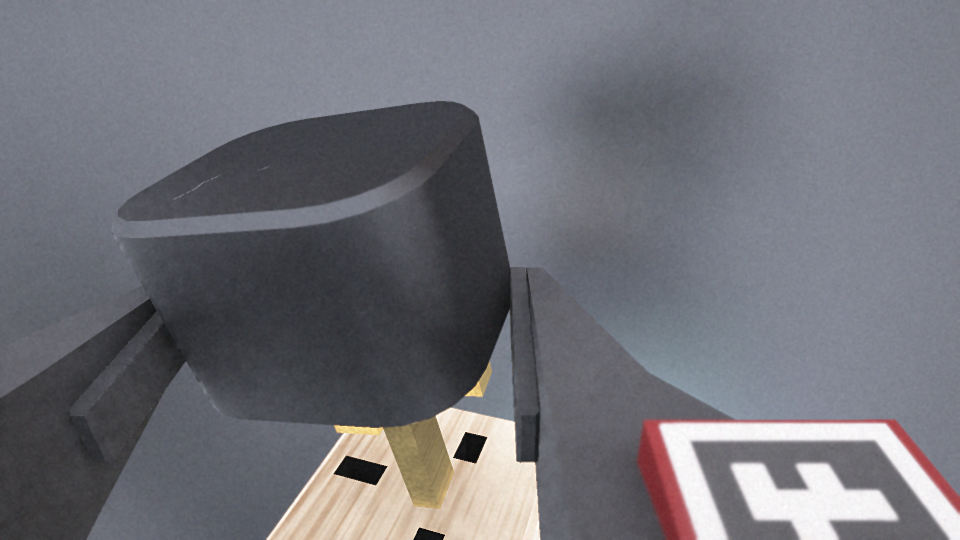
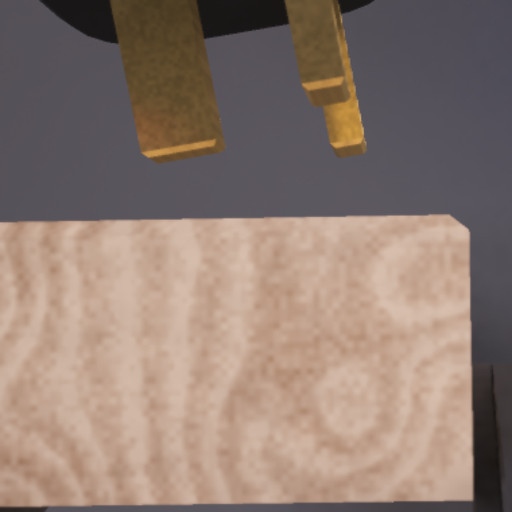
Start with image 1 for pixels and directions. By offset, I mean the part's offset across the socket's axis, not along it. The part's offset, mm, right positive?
1.9 mm
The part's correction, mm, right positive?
-1.9 mm
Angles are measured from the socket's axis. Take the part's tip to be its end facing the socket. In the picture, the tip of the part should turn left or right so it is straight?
left
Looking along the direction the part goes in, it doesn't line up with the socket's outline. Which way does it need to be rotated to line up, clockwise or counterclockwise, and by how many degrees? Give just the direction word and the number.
clockwise 3
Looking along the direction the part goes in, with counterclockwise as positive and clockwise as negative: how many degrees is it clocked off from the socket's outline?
3°
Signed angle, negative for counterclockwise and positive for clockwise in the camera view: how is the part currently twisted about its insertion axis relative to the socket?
-3°
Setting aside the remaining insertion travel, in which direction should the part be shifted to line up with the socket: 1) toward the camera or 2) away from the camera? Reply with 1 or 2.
2
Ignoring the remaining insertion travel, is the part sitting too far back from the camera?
No.
